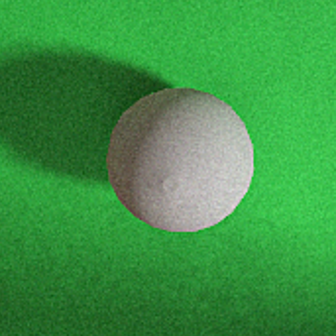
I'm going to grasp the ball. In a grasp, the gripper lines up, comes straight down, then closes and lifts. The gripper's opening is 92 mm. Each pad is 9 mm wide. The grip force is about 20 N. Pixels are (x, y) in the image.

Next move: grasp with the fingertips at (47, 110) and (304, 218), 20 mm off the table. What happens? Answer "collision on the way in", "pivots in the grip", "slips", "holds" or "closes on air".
holds
